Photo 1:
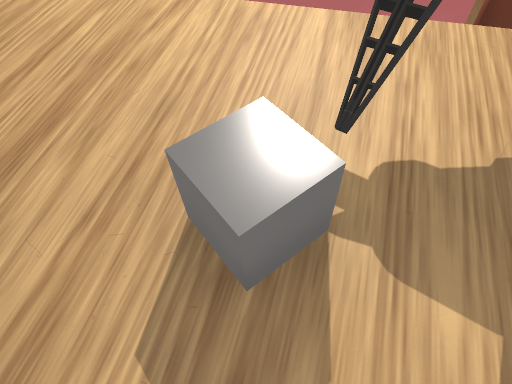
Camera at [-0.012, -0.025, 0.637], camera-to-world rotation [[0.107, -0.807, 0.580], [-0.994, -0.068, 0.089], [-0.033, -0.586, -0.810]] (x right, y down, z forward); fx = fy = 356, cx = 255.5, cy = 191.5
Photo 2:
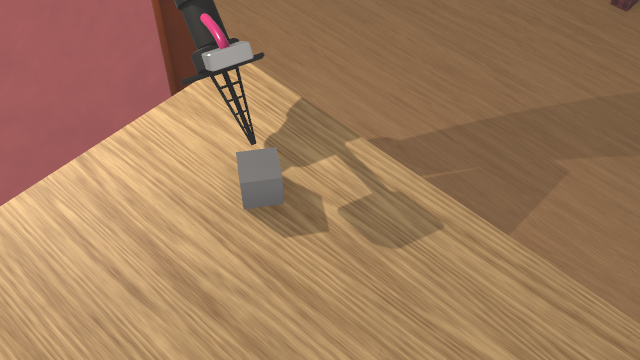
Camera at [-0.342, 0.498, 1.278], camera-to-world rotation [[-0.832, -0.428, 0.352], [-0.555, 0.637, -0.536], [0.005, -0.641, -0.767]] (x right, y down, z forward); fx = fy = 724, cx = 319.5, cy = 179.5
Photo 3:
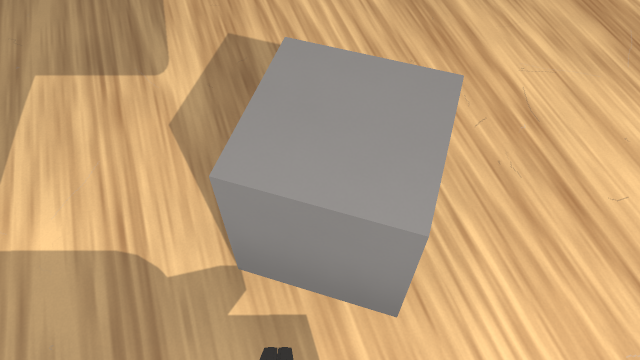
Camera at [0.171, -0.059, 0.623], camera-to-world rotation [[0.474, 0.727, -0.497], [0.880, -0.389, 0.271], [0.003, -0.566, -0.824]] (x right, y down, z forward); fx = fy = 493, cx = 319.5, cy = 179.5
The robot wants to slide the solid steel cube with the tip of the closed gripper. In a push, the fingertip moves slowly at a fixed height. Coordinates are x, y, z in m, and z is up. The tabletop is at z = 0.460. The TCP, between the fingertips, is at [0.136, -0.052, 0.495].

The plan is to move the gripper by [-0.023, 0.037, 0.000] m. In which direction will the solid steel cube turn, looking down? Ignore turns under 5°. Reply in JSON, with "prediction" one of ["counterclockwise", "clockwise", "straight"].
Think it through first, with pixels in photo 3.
The push goes from [278, 357] to [357, 227].
In photo 3, it goes mostly up.
The center of mass is at [342, 180]. Projected to the push's height, it's at [342, 169].
The push's line passes right of the center of mass.
Pushing up, right of the center of mass, turns it counterclockwise.
Answer: {"prediction": "counterclockwise"}
